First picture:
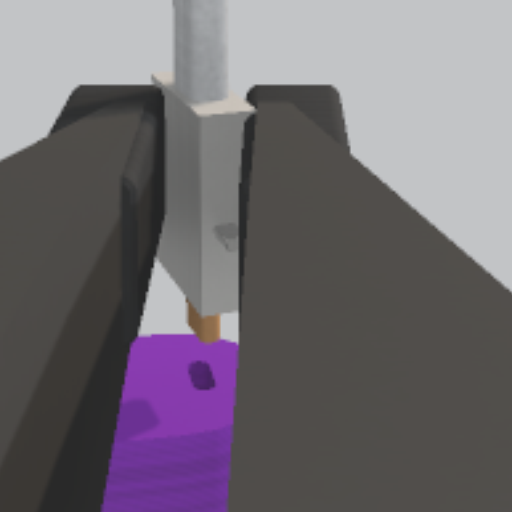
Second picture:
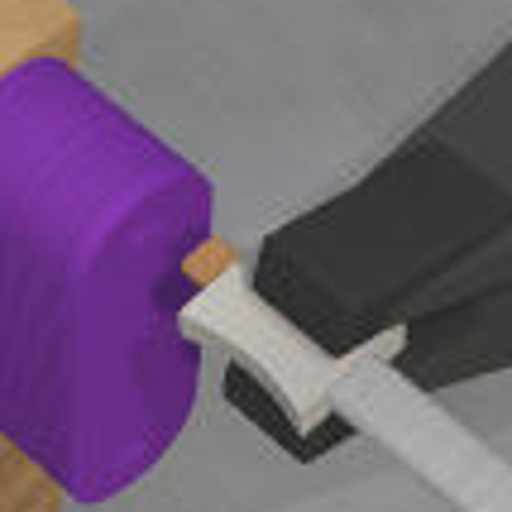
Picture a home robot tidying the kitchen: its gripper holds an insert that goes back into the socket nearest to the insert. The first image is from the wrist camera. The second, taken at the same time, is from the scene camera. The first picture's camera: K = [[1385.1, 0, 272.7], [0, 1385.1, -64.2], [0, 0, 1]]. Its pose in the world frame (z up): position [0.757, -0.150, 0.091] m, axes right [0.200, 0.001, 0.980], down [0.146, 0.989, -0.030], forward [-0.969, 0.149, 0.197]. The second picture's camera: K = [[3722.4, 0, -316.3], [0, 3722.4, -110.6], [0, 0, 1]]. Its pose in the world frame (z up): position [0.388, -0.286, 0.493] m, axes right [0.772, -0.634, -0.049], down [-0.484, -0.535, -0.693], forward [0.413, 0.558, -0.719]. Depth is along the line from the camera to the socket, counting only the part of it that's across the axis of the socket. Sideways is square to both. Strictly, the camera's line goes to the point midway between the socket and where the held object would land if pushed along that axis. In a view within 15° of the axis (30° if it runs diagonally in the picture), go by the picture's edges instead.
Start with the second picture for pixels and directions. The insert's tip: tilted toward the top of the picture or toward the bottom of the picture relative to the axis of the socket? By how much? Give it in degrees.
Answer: 0°
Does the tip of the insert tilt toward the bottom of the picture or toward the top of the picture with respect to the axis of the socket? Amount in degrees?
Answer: 0°
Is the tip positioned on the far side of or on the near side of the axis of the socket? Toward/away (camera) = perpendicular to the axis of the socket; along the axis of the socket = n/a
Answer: far side
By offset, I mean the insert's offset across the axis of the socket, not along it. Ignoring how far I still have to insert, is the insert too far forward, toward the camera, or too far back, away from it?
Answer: It's too far back.
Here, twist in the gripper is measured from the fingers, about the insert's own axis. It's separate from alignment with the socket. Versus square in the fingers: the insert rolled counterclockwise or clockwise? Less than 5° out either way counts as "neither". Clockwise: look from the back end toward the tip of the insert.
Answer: counterclockwise
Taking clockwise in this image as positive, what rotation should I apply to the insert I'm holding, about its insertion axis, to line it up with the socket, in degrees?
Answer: +9°
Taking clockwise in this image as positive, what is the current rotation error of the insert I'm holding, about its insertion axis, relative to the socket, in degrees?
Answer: -9°
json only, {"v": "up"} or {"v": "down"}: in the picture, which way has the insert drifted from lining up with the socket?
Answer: {"v": "up"}
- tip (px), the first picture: [203, 330]
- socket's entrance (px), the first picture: [201, 375]
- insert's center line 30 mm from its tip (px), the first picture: [200, 62]
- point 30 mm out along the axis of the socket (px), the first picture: [198, 116]
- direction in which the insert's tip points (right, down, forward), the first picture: [0.00, 0.99, 0.15]
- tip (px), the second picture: [198, 252]
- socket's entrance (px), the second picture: [144, 233]
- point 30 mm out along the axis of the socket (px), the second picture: [313, 374]
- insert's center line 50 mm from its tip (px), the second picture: [491, 495]
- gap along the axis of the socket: 6.7 mm
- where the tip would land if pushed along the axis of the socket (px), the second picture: [162, 222]
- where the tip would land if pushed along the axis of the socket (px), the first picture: [203, 388]
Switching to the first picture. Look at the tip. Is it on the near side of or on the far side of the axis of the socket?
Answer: near side
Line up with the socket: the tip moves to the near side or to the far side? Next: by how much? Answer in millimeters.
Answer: far side, 3.2 mm
